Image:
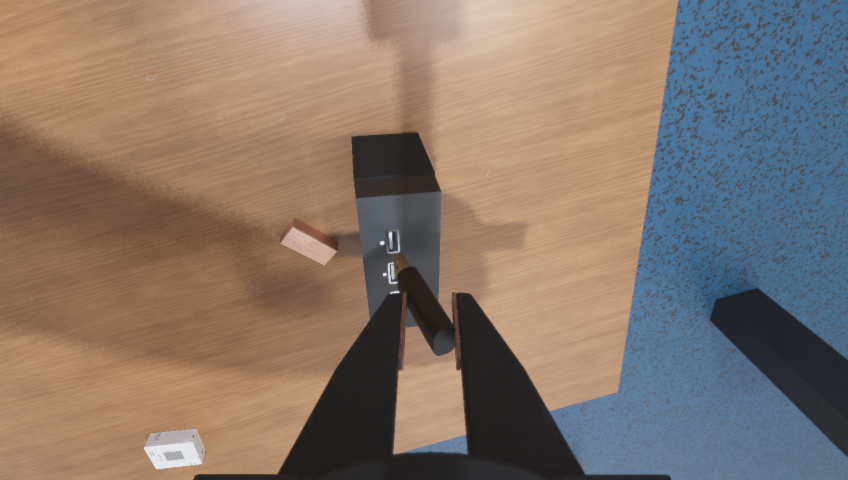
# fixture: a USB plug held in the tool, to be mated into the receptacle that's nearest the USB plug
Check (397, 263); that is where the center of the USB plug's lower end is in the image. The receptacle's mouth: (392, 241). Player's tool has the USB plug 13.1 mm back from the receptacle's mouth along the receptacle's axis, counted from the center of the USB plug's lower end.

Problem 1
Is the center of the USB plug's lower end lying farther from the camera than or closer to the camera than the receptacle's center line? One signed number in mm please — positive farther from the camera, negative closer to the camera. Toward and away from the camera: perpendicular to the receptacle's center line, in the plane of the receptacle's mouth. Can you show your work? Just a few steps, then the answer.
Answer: Leading end at (397, 263), receptacle at (392, 241)
Gap along the axis ≈ 13.1 mm
Pushed straight in, it lands at (394, 246)
Its miss has a component of 5.4 px farther from the camera
Scale that way ≈ 1.66 px/mm
Offset = 5.4 / 1.66 = 3.3 mm
Answer: 3.3
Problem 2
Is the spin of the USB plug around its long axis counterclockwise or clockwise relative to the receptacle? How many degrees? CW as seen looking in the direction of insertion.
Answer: Counterclockwise, 1 deg
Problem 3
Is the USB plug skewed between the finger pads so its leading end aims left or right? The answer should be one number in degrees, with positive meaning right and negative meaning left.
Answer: -24
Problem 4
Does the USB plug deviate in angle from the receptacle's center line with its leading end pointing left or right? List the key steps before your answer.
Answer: Leading end at (397, 263)
50 mm back along its center line: (445, 341)
If it were straight, that would be at (413, 349)
The difference has a component of 32.6 px right
At about 2.75 px/mm, that's 32.6 / 2.75 = 11.9 mm
Its rear end leans asin(11.9 / 50) = 14° that way, so its leading end points left
Answer: Left
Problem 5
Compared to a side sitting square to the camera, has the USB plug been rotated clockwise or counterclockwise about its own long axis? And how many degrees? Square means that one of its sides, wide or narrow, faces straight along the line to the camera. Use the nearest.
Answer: Clockwise, 21 deg
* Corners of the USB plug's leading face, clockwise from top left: (392, 254), (401, 251), (403, 272), (394, 274)
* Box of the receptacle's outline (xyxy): [387, 230, 398, 252]
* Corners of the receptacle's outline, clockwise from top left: (387, 231), (397, 230), (398, 251), (388, 252)
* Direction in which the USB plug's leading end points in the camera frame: [-0.39, -0.53, 0.75]
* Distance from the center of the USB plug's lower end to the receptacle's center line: 3.3 mm
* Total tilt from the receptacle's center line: 14 deg
